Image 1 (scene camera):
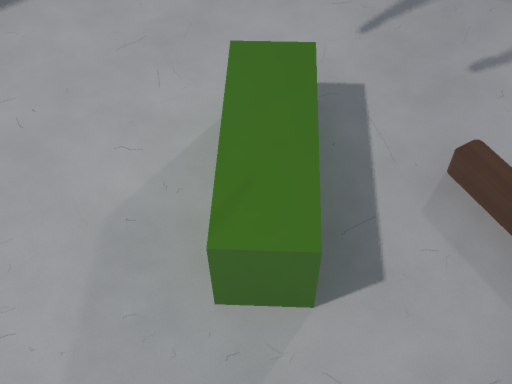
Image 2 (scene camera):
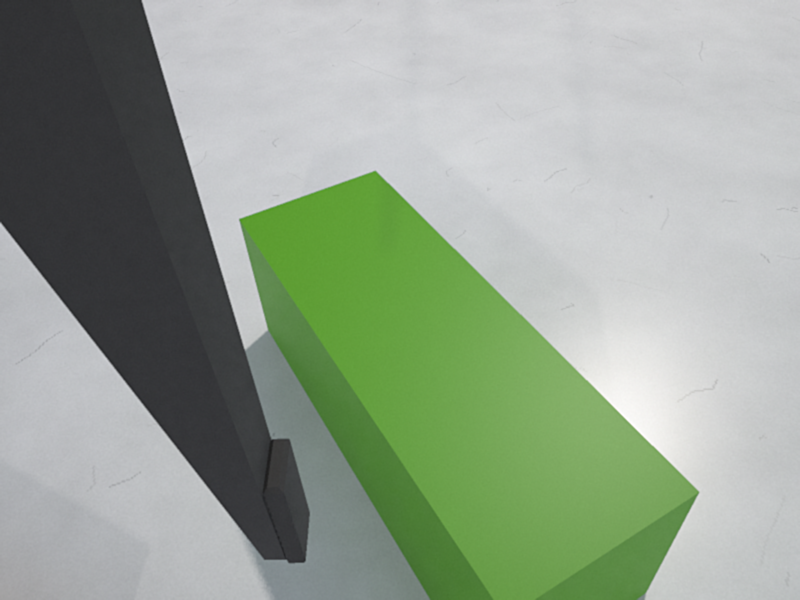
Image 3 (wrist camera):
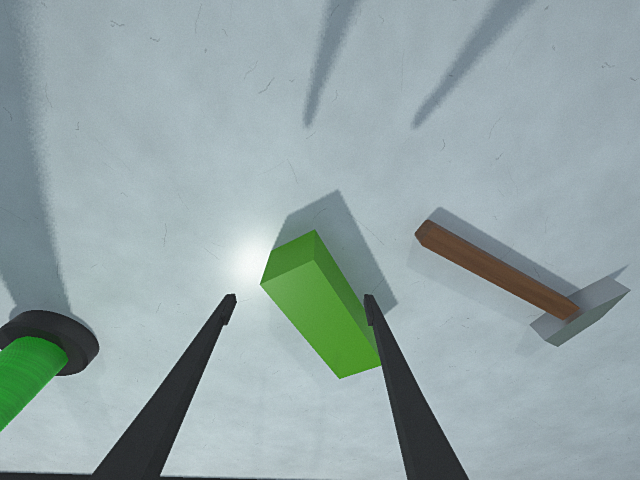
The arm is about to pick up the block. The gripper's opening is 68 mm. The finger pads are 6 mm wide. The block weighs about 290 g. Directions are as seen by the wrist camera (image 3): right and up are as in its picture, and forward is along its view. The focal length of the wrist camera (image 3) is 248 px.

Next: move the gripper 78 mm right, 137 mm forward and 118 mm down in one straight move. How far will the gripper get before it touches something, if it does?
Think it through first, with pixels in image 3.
Path of the gripper's tip: (300, 297) to (382, 376)
Height above the table: 99 mm to 36 mm
After 154 mm, a finger hits the block at (335, 368).
Answer: About 154 mm
